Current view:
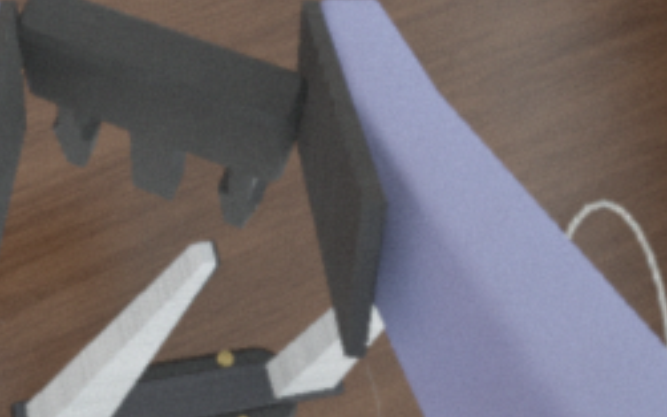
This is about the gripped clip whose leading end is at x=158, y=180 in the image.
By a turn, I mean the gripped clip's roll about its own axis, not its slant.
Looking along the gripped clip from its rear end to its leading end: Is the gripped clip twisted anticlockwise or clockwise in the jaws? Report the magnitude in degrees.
Clockwise, 22.5°
